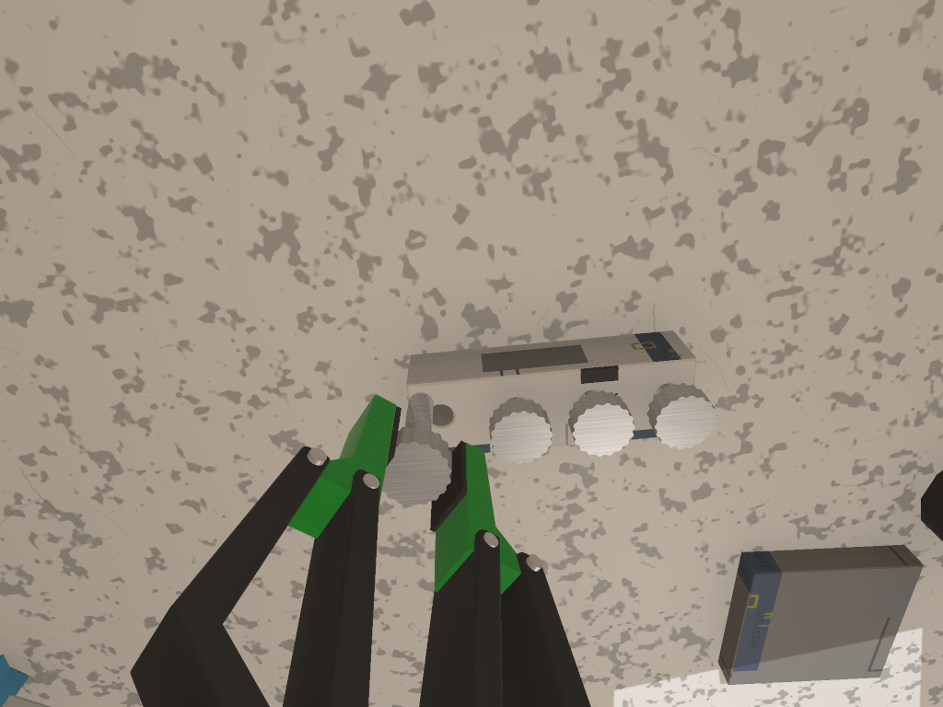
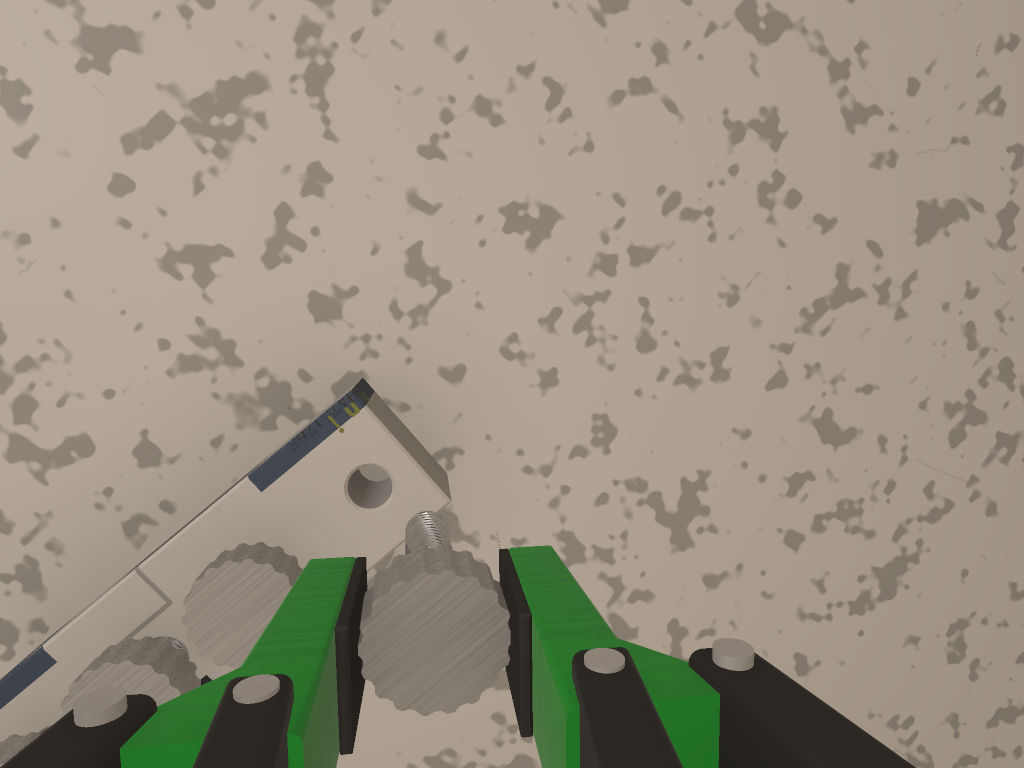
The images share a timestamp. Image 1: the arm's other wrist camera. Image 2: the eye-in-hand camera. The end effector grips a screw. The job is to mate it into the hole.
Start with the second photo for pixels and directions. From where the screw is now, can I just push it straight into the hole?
Not yet. Move the screw 14.3 mm to the left and 5.2 mm nearer to the camera. Then slide it straight in.
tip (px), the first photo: (420, 403)
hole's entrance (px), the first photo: (440, 416)
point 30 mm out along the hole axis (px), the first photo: (439, 458)
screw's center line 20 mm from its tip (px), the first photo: (418, 429)
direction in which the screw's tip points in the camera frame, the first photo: [-0.03, -0.39, 0.92]
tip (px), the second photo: (427, 530)
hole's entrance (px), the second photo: (369, 488)
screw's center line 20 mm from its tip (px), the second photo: (430, 567)
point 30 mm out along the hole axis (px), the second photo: (357, 529)
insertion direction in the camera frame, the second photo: [-0.14, -0.11, 0.98]
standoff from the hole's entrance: 12.1 mm
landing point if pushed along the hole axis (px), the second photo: (426, 514)
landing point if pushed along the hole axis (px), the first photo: (422, 388)
